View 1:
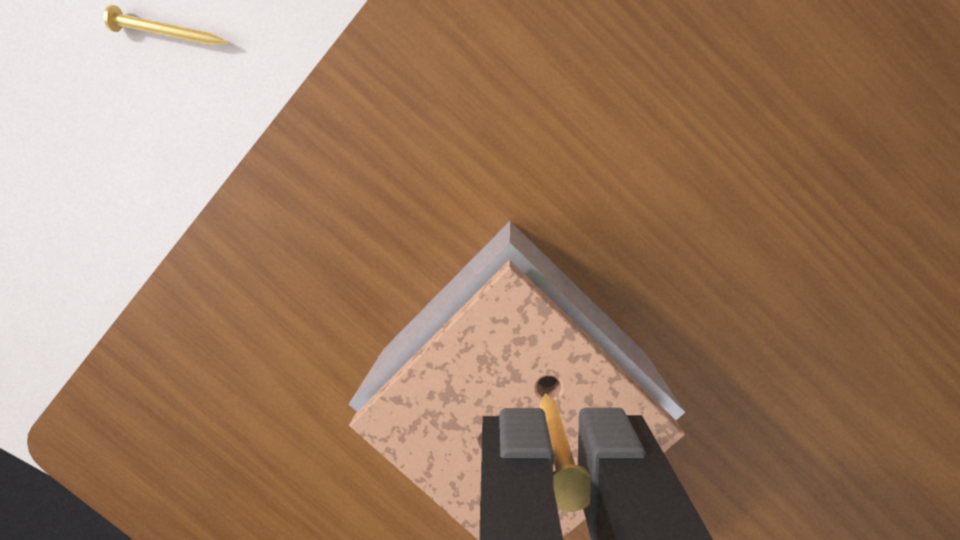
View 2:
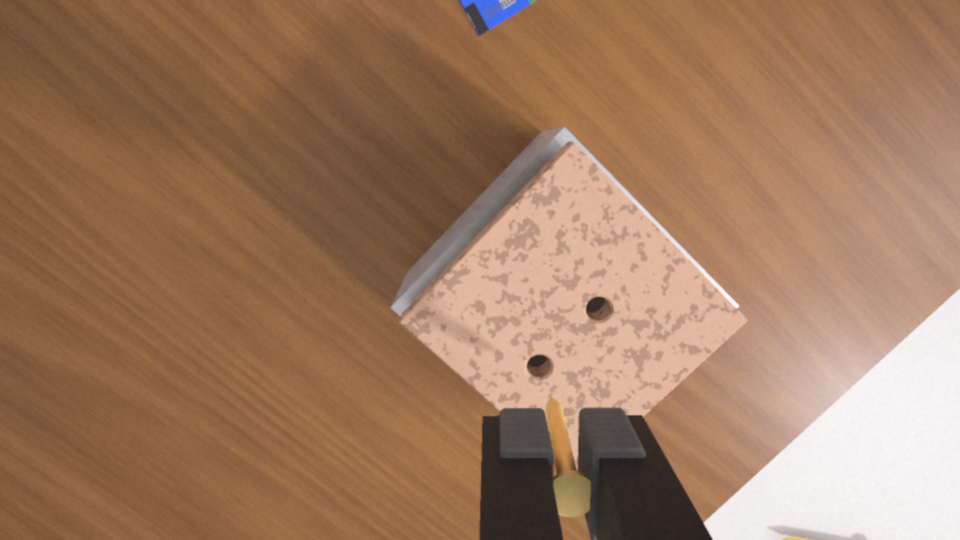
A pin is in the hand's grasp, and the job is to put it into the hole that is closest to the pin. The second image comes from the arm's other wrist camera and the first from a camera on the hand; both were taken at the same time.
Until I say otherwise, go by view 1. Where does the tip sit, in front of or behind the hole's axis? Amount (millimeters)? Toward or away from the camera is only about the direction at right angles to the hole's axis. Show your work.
View 1: tip at (545, 394), hole at (548, 388)
View 2: tip at (551, 397), hole at (539, 366)
Let g be the gap along the axis, d the offset away from view 1's camera, and s the offset to the right in view 1
s ≈ -1.0 mm
In view 1 it looks 1.4 mm out along the axis: 0.4 g + 0.92 d + 0.01 s = 1.4
In view 2 it looks 7.6 mm out along the axis: 0.39 g - 0.91 d - 0.14 s = 7.6
Solving: g = 11.3 mm, d = -3.4 mm
So: in front, 3.4 mm

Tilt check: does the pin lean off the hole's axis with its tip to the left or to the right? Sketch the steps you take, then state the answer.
Tip at (545, 394)
30 mm back along its center line: (564, 463)
If it were straight, that would be at (555, 463)
The difference has a component of 9.0 px to the right
At about 5.51 px/mm, that's 9.0 / 5.51 = 1.6 mm
Its back end leans asin(1.6 / 30) = 3° that way, so its tip points to the left
So: left

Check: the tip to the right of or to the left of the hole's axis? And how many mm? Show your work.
Tip at (545, 394), hole at (548, 388)
Gap along the axis ≈ 11.2 mm
Pushed straight in, it lands at (543, 376)
Its miss has a component of 4.1 px to the left
Scale that way ≈ 3.97 px/mm
Offset = 4.1 / 3.97 = 1.0 mm
So: left, 1.0 mm

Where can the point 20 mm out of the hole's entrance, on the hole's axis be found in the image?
(554, 425)

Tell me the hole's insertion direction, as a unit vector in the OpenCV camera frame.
[0.05, -0.21, 0.98]

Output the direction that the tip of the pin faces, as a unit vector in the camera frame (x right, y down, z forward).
[0.00, -0.20, 0.98]

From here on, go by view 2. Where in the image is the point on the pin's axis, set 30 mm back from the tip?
(565, 468)

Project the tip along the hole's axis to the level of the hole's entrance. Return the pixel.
(545, 378)

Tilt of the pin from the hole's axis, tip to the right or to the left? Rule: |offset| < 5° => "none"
none

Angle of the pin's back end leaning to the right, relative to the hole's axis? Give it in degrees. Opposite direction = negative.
-3
